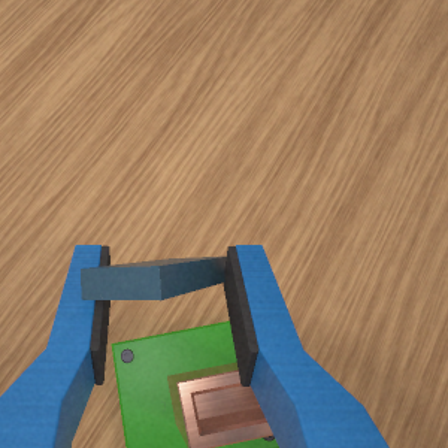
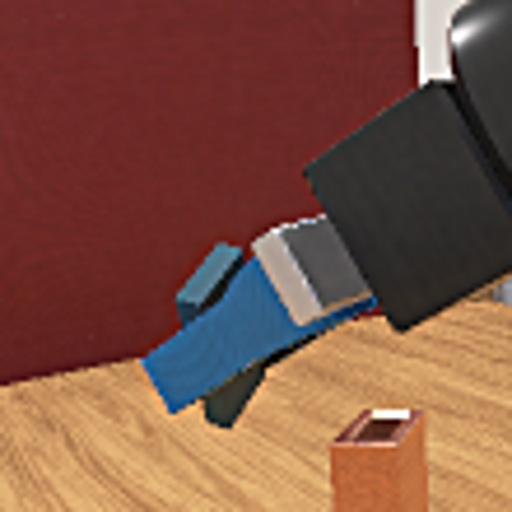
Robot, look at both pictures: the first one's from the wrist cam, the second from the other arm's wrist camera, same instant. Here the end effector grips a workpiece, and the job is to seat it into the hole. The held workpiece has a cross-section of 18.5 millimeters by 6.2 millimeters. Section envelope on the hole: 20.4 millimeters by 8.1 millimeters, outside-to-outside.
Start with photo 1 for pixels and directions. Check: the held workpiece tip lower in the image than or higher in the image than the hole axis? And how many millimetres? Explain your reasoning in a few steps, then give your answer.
Tip at (199, 268), hole at (237, 405)
Gap along the axis ≈ 6.6 mm
Pushed straight in, it lands at (197, 273)
Its miss has a component of 132.1 px up in the image
Scale that way ≈ 3.99 px/mm
Offset = 132.1 / 3.99 = 33.1 mm
Final answer: 33.1 mm higher
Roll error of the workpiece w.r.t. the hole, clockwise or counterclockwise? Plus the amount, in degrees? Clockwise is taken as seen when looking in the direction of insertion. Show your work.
Across its tip, its midline runs from (198, 257) to (200, 280)
Matched to the hole, that would run from (196, 257) to (202, 280)
So it's rolled about 11° clockwise
Final answer: 11° clockwise
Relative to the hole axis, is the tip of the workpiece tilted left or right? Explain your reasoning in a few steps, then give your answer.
Tip at (199, 268)
30 mm back along its center line: (145, 278)
If it were straight, that would be at (216, 241)
The difference has a component of 70.6 px left
At about 4.69 px/mm, that's 70.6 / 4.69 = 15.1 mm
Its rear end leans asin(15.1 / 30) = 30° that way, so its tip points right
Final answer: Right
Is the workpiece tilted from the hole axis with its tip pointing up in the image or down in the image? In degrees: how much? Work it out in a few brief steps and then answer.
Tip at (199, 268)
30 mm back along its center line: (145, 278)
If it were straight, that would be at (216, 241)
The difference has a component of 32.3 px down in the image
At about 4.71 px/mm, that's 32.3 / 4.71 = 6.9 mm
Its rear end leans asin(6.9 / 30) = 13° that way, so its tip points up in the image
Final answer: 13° up
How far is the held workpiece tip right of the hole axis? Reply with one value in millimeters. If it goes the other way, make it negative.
-8.1
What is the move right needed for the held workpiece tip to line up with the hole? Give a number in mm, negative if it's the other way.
8.1
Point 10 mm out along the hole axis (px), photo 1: (245, 409)
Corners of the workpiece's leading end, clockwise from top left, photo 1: (168, 258), (231, 255), (233, 280), (170, 281)
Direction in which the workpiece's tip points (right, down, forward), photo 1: [0.52, 0.14, 0.84]
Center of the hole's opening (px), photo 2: (378, 425)
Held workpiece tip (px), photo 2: (237, 399)
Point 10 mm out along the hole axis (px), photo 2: (376, 384)
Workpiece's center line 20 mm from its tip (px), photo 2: (224, 340)
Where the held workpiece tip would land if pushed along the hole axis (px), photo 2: (239, 425)
